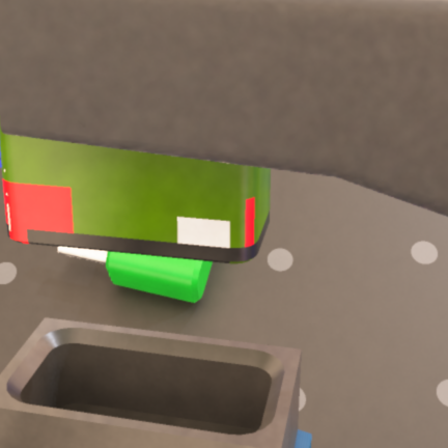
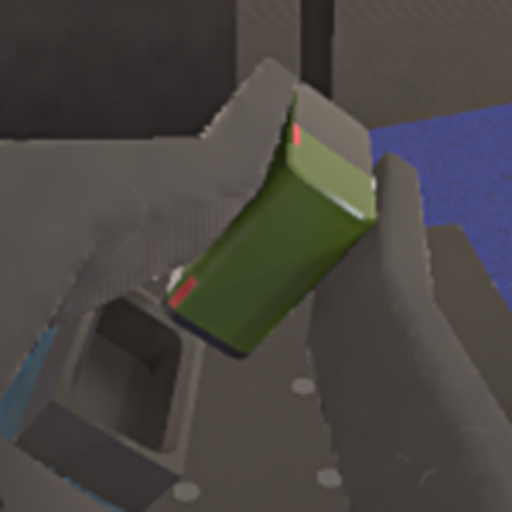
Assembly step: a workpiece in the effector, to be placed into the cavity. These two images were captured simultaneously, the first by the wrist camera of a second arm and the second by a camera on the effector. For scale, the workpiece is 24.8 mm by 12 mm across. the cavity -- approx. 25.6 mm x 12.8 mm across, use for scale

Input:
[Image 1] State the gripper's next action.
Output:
It's lined up and straight, so slide it straight in.
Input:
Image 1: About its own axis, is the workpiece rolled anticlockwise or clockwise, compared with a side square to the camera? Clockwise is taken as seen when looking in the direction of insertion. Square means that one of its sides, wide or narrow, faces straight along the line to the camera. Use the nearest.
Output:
clockwise
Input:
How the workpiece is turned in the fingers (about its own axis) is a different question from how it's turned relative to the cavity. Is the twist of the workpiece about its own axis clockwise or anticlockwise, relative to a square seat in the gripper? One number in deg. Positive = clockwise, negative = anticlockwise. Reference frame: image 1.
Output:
-5
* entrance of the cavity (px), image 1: (147, 375)
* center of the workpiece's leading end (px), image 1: (140, 229)
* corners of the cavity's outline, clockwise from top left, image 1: (56, 330), (275, 358), (257, 429), (10, 393)
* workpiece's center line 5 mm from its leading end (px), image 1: (138, 182)
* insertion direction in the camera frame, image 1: [0.01, 0.94, 0.33]
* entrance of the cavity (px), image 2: (138, 362)
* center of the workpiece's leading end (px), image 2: (211, 282)
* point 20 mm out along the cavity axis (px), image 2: (226, 267)
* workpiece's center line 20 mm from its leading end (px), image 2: (310, 171)
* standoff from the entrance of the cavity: 1.69 cm
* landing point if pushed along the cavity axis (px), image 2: (138, 360)
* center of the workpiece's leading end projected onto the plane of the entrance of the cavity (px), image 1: (144, 374)
